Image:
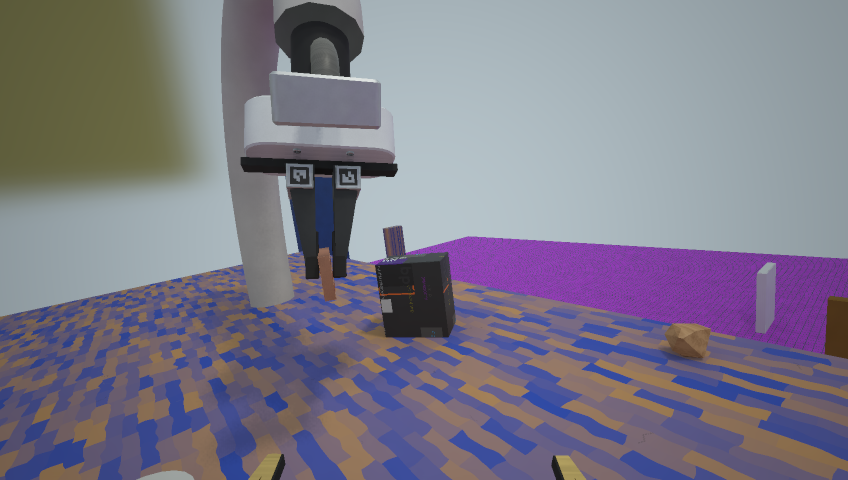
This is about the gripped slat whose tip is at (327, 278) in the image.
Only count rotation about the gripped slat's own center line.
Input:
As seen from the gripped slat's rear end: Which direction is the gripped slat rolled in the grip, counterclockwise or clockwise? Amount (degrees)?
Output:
Clockwise, 8°
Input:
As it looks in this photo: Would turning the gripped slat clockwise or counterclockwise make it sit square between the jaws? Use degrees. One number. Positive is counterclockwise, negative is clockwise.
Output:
-8
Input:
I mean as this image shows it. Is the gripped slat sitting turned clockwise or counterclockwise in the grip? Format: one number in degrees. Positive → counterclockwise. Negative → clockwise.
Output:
8
